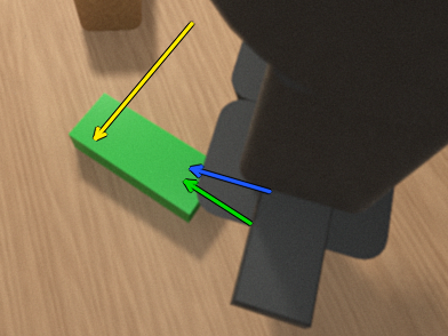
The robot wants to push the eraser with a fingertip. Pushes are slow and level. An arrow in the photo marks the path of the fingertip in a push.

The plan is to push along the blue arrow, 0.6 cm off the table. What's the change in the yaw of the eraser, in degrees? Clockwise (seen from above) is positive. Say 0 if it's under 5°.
0

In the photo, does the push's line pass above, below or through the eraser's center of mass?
Through it

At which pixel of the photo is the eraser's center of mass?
(145, 156)

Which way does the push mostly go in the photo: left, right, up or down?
left

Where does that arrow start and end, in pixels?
From (269, 191) to (191, 168)
